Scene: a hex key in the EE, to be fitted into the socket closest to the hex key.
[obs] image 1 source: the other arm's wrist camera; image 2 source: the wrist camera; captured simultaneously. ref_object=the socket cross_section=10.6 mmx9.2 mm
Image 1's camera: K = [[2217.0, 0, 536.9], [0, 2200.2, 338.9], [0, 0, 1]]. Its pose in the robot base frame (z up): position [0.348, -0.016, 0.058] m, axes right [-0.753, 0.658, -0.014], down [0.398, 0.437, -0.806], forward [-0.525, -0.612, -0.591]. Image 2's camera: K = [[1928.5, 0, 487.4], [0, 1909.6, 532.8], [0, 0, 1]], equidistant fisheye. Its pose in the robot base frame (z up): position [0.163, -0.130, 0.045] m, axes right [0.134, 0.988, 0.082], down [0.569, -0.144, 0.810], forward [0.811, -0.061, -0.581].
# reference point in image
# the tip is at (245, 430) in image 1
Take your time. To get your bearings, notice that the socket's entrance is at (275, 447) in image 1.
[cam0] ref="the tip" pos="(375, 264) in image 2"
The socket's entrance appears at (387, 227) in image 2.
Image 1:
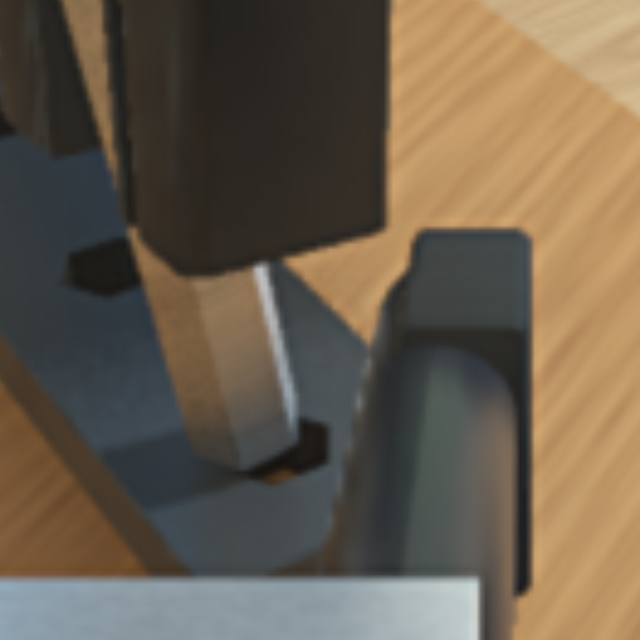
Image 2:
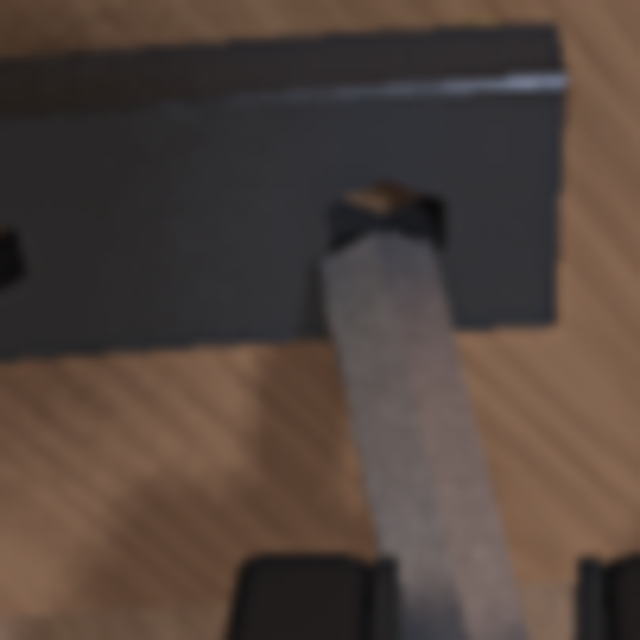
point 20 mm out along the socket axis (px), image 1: (254, 254)
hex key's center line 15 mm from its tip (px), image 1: (215, 310)
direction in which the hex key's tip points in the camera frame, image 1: [0.07, 0.68, 0.73]
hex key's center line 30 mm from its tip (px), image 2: (453, 604)
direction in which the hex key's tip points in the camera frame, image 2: [-0.21, -0.87, 0.44]
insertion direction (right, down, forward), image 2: [-0.08, -0.81, 0.58]
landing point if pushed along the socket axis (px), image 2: (374, 246)
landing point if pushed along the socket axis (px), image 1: (248, 448)

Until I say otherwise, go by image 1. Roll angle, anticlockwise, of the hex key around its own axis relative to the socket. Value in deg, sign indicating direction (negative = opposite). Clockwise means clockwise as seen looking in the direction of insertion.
0

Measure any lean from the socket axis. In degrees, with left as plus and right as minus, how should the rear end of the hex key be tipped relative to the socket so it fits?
-5°

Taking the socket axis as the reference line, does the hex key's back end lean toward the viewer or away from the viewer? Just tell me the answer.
toward

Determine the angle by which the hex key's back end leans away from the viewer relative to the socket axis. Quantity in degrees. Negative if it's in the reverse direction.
-10

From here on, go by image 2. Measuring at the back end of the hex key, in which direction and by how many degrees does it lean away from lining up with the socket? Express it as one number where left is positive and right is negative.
-7°

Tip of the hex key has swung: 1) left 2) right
1
